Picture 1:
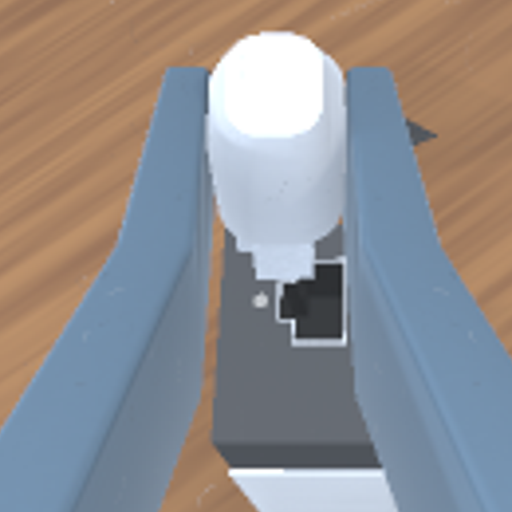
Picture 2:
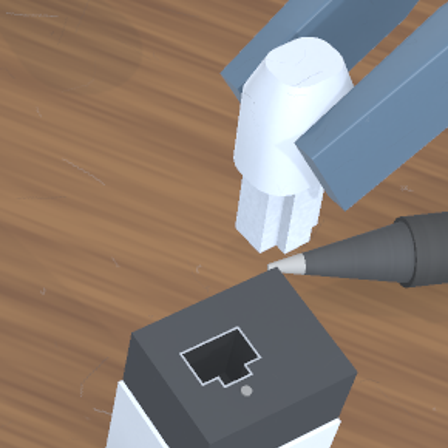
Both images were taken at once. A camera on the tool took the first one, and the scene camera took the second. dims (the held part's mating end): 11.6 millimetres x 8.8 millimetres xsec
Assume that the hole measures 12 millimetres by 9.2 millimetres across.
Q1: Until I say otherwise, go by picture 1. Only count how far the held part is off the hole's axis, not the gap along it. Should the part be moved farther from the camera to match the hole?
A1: Yes
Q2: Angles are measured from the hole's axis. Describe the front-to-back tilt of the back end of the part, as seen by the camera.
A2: Leaning toward the camera
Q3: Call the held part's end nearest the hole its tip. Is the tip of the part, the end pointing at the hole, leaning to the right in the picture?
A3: No
